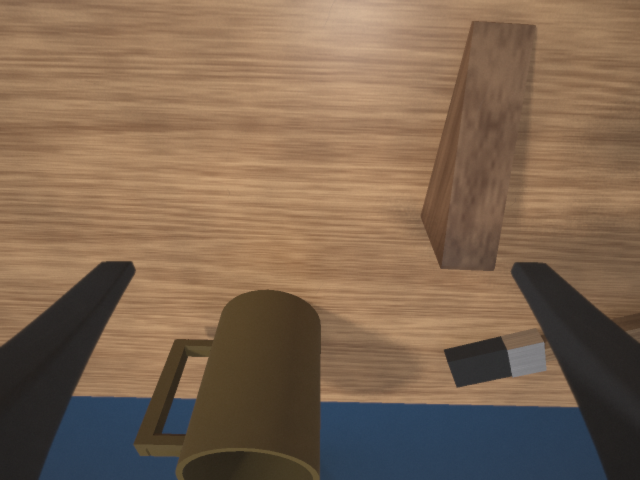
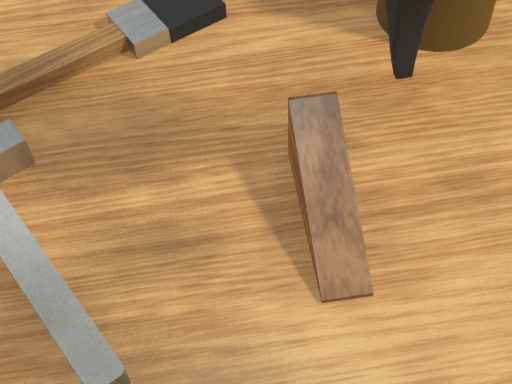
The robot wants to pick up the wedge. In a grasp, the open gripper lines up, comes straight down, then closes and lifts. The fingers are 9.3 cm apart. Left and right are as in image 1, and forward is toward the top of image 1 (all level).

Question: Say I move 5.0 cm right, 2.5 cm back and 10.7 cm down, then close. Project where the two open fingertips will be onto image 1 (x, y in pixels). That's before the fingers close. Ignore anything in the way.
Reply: (329, 166) and (506, 167)

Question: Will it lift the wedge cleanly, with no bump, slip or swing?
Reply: Yes.

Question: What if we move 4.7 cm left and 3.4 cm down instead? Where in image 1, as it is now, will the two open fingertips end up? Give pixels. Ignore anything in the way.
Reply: (33, 195) and (321, 195)

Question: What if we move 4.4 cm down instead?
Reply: (187, 181) and (458, 181)

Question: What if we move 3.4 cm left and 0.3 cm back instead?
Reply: (5, 274) and (373, 275)
